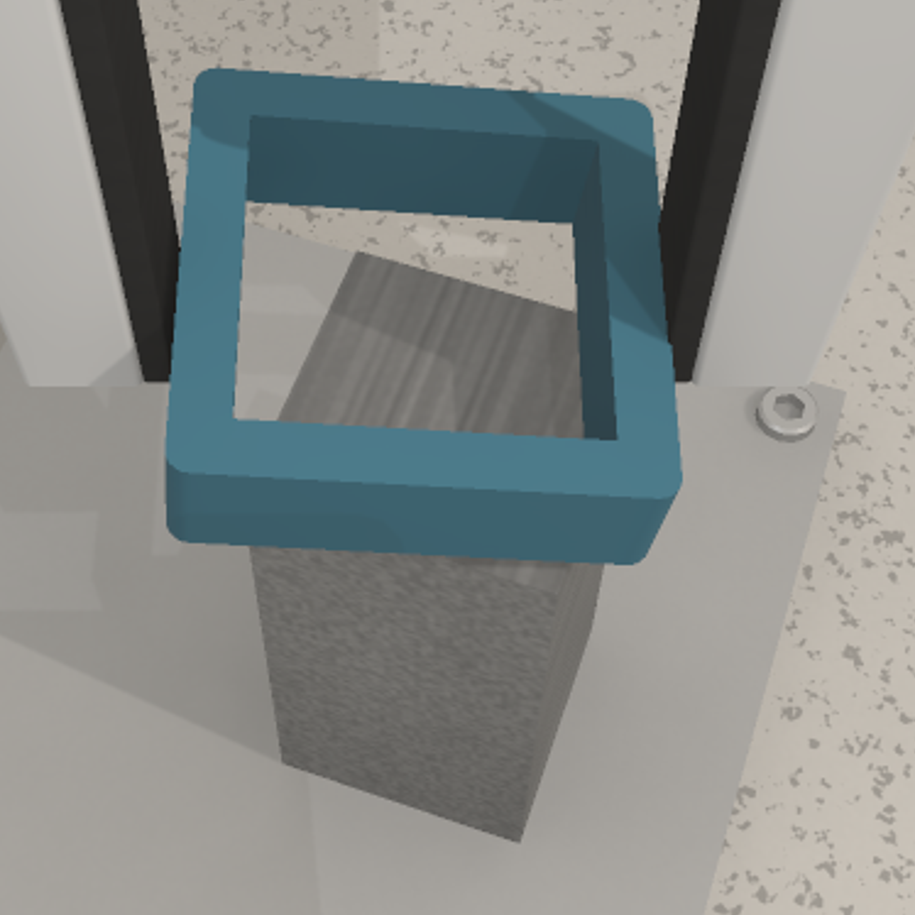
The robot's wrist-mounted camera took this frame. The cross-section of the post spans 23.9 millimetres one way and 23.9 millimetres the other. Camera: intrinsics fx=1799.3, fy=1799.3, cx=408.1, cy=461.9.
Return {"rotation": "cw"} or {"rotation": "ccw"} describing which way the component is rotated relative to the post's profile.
{"rotation": "ccw"}
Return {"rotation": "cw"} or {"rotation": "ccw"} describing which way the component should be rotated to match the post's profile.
{"rotation": "cw"}
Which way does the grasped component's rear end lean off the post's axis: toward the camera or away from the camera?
Toward
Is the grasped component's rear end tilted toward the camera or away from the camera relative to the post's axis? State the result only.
Toward
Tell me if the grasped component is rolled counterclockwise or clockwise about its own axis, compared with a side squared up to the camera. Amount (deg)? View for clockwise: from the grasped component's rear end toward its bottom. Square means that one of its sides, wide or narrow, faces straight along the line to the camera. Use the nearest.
Counterclockwise, 9 degrees
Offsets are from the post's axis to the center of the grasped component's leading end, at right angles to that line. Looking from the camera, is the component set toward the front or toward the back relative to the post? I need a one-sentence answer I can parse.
It is set toward the back.
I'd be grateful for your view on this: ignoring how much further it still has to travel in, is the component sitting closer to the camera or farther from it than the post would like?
farther
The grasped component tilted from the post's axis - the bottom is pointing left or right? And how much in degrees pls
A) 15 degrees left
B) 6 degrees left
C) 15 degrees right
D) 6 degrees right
B
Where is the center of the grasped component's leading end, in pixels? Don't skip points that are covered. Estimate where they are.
x=410, y=351
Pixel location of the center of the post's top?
x=451, y=412
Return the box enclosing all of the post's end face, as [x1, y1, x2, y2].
[241, 250, 649, 594]
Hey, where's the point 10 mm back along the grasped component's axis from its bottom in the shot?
x=426, y=271
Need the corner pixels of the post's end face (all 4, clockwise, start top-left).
x=356, y=250, x=649, y=332, x=557, y=594, x=241, y=496
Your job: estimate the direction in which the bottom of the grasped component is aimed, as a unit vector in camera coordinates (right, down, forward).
[-0.11, 0.49, 0.87]
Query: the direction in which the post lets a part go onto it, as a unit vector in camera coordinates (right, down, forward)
[0.00, 0.53, 0.85]
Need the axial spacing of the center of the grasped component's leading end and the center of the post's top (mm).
4.4 mm
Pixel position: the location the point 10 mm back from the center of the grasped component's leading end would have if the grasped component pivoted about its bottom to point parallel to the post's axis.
x=410, y=266
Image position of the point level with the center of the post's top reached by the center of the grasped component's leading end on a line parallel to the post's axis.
x=410, y=385
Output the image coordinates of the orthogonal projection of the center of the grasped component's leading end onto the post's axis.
x=452, y=378
